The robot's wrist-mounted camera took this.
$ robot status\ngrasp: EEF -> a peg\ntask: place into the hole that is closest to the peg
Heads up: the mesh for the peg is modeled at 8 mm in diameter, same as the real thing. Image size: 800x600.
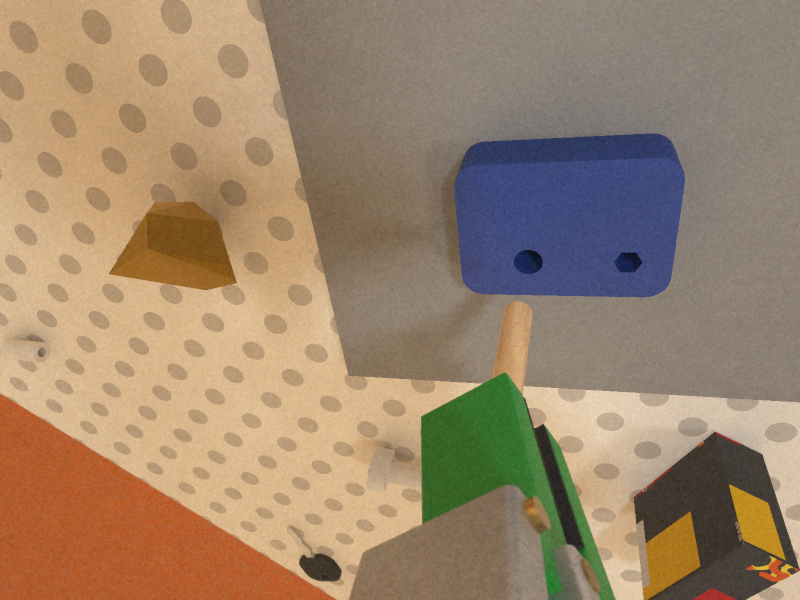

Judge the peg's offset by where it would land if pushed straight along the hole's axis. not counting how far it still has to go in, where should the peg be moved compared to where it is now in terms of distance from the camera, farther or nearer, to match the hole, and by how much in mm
nearer, 2.3 mm
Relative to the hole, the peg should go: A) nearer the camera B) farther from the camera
A
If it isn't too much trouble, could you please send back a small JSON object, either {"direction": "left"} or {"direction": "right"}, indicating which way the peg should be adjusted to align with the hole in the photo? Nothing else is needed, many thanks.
{"direction": "right"}
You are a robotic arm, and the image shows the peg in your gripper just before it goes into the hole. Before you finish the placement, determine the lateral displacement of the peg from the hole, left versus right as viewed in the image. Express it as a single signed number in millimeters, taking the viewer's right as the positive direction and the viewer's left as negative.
-1.2 mm
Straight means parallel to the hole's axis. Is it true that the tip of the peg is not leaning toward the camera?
Yes
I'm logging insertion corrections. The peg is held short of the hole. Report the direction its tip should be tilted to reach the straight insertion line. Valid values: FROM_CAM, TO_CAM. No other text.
TO_CAM
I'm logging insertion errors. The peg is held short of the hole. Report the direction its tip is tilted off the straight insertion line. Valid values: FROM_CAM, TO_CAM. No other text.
FROM_CAM
